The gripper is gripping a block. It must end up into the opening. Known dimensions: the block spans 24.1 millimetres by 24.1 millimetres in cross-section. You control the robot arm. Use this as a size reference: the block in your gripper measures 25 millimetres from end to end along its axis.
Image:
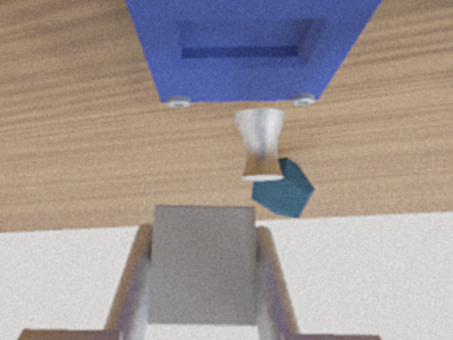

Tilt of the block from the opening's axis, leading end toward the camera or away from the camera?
away

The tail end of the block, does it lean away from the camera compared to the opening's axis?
no

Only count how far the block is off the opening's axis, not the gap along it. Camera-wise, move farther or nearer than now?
Nearer

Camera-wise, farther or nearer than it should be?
Farther

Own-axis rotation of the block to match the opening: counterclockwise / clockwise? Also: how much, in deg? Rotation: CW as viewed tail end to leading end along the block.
counterclockwise, 1°

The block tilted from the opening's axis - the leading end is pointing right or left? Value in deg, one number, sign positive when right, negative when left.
+2

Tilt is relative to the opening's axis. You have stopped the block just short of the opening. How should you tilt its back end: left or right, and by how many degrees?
Right, 2°

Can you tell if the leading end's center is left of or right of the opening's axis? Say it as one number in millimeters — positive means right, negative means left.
-9.5

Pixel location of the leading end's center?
[205, 211]

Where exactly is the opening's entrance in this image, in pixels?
[242, 46]

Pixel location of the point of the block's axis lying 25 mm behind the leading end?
[202, 322]

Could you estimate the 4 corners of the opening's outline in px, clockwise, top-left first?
[173, 24], [316, 22], [298, 64], [181, 66]

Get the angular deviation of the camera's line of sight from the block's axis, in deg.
83°

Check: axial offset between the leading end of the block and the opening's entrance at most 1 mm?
no

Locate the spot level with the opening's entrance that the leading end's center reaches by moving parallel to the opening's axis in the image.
[204, 94]
